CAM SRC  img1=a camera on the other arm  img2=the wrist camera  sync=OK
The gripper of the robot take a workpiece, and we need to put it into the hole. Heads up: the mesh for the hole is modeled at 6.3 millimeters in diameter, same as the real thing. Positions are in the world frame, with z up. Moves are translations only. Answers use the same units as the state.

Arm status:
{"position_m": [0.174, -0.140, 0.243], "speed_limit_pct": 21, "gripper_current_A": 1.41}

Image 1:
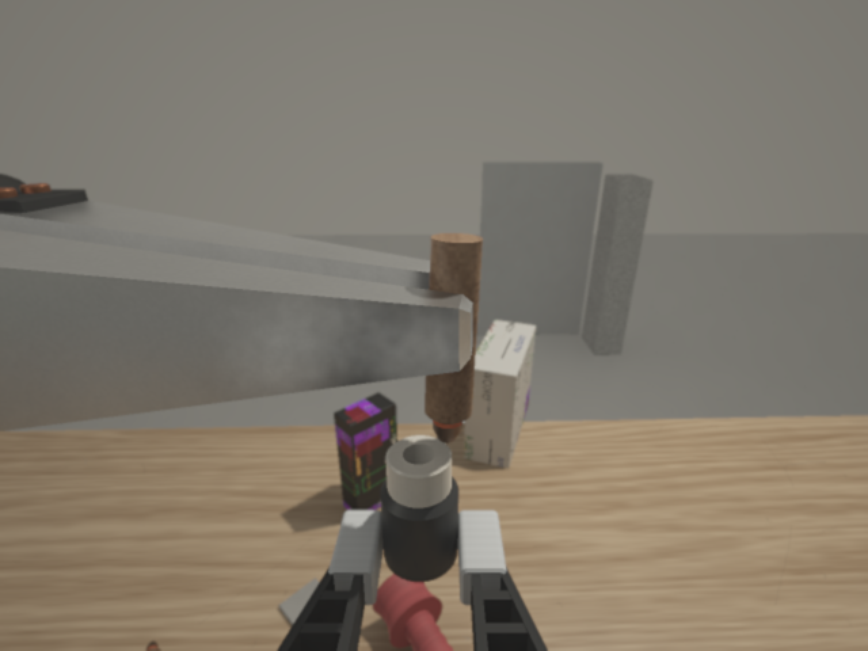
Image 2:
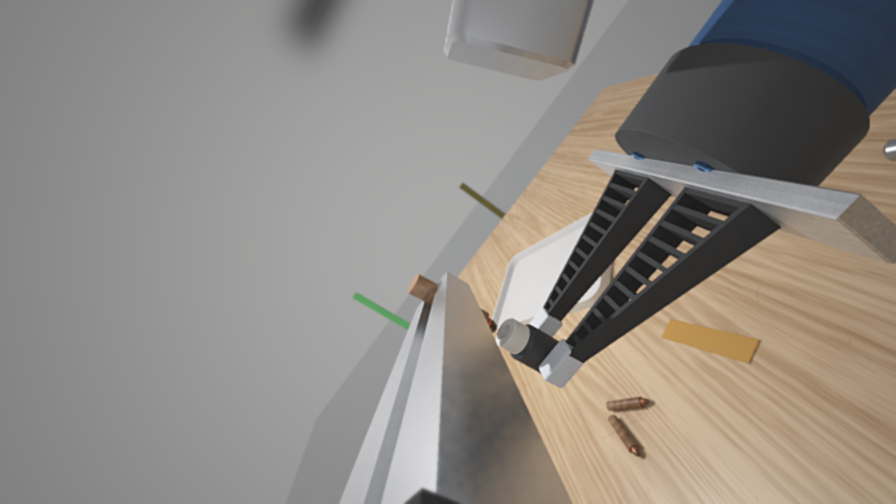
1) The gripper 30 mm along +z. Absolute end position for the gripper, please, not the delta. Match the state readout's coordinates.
[0.174, -0.140, 0.273]
